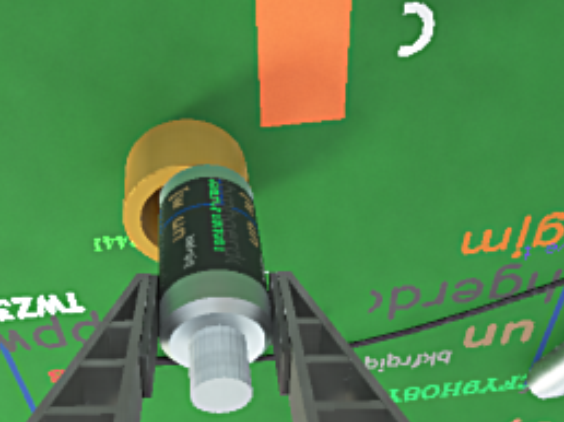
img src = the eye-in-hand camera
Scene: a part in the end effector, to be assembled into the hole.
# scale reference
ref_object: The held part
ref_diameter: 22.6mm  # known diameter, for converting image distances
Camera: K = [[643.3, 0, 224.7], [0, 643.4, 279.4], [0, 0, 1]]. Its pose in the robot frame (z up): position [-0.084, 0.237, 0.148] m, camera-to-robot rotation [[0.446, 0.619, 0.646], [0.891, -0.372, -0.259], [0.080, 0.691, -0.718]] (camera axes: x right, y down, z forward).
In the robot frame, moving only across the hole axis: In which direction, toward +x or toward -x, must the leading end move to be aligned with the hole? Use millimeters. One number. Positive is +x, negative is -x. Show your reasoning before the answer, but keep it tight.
Move to the right ≈ -4.7 mm, along [0.42, 0.91, 0.00]
Move away from the viewer ≈ 18.5 mm, along [0.91, -0.42, 0.00]
x: -4.7 × 0.42 + 18.5 × 0.91 = 14.9 mm
=> 14.9

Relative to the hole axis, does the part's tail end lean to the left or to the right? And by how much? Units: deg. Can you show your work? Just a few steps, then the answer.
Leading end at (205, 197)
50 mm back along its center line: (219, 364)
If it were straight, that would be at (221, 358)
The difference has a component of 2.9 px to the left
At about 5.32 px/mm, that's 2.9 / 5.32 = 0.5 mm
Its tail end leans asin(0.5 / 50) = 1° that way, so its leading end points to the right
=> 1° left

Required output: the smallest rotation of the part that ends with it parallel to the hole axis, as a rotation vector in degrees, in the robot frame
[-1, -2, 0]

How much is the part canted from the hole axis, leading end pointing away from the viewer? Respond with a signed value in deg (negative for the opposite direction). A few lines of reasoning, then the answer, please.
Leading end at (205, 197)
50 mm back along its center line: (219, 364)
If it were straight, that would be at (221, 358)
The difference has a component of 6.0 px away from the viewer
At about 3.36 px/mm, that's 6.0 / 3.36 = 1.8 mm
Its tail end leans asin(1.8 / 50) = 2° that way, so its leading end points toward the viewer
=> -2

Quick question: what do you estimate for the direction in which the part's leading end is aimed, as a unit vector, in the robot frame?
[-0.03, 0.02, -1.00]

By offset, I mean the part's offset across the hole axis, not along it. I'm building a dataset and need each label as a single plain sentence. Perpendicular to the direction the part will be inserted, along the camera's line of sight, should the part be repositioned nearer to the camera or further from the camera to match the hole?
It should be repositioned further from the camera.

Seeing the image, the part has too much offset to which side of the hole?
The right

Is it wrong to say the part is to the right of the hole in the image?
No
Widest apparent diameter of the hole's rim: 97 px
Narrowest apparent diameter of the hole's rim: 76 px
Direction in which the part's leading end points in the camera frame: [-0.07, -0.72, 0.69]
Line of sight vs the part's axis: 39°

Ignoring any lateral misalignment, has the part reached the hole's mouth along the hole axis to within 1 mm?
No
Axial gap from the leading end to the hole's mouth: 15.3 mm
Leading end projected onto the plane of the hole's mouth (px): (202, 162)
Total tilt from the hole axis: 2°
